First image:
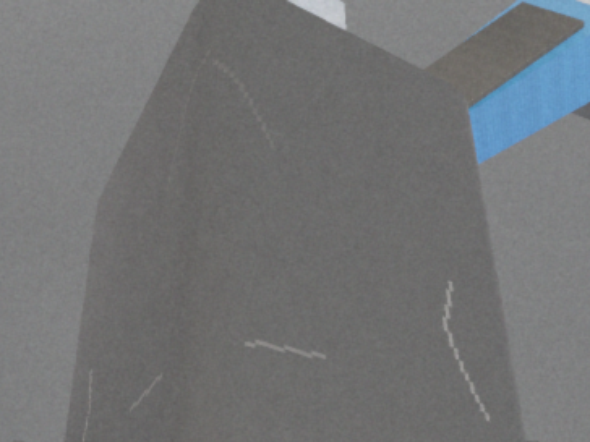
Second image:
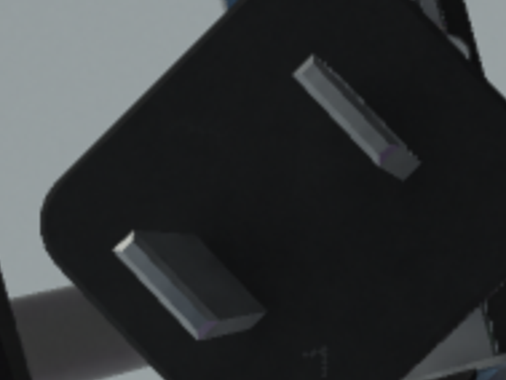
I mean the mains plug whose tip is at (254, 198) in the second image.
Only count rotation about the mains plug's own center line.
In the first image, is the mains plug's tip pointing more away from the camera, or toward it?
away
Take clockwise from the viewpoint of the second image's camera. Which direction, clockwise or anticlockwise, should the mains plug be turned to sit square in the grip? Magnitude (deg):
28° clockwise
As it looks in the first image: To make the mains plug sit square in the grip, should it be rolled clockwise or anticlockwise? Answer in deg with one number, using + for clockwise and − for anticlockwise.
-28
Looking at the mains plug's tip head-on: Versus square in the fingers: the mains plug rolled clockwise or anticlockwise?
anticlockwise
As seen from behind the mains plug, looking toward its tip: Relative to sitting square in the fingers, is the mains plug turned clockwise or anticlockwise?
clockwise
